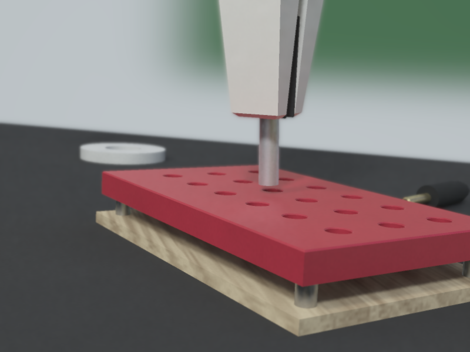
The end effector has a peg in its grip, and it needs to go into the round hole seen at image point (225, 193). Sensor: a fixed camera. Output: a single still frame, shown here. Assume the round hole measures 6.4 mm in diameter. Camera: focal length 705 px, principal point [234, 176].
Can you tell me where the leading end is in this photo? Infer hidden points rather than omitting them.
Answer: [268, 184]
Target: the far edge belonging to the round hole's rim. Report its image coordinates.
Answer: [226, 191]
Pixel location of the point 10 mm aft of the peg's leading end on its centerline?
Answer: [268, 150]
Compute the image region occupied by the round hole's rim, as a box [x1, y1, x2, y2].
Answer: [214, 191, 236, 195]
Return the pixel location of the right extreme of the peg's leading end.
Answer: [278, 184]
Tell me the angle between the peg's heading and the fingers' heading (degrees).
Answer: 2.7
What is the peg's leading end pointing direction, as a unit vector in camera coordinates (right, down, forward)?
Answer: [0.00, 0.98, 0.17]
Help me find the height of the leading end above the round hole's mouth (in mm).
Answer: 2.7
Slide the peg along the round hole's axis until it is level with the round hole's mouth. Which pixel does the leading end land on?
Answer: [268, 192]
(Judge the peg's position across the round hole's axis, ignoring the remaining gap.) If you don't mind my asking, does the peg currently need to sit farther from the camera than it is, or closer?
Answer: closer
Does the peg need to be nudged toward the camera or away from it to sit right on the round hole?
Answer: Toward it
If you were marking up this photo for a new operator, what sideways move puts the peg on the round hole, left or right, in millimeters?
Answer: Left, 12.6 mm
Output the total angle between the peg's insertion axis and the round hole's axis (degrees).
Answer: 2.7
